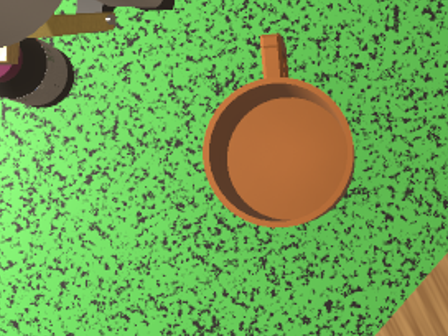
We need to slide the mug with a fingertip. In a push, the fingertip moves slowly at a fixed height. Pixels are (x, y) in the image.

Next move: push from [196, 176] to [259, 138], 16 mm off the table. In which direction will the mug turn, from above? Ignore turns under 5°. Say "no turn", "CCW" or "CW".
CW
